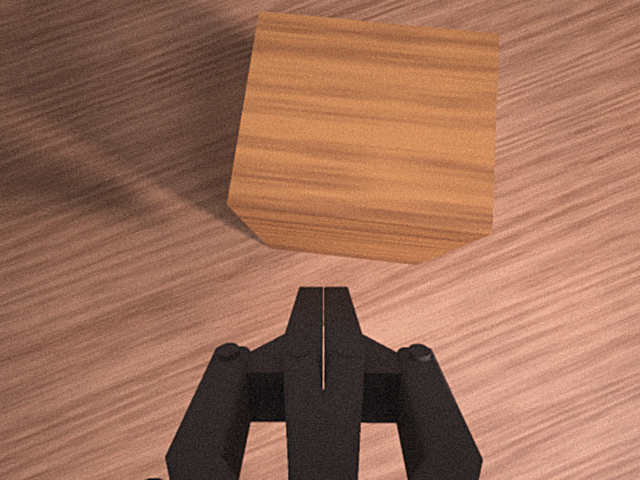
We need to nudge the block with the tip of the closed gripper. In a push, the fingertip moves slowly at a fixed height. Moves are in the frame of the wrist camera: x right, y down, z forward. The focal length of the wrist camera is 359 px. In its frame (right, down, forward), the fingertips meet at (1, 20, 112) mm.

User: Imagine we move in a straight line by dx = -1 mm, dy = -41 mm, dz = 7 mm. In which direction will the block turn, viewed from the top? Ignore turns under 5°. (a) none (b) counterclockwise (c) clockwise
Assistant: c

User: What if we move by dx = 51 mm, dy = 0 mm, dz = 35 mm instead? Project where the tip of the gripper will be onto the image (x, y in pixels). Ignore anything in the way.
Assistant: (447, 290)

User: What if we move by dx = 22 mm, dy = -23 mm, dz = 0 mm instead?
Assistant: (394, 232)

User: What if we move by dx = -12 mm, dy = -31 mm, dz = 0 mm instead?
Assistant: (284, 207)

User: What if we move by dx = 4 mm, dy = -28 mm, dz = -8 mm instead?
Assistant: (338, 215)

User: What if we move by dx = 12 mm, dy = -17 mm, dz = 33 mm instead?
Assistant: (353, 247)

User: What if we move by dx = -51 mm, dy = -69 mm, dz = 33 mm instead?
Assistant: (196, 119)

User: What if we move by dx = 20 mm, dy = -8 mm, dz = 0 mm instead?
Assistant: (388, 279)
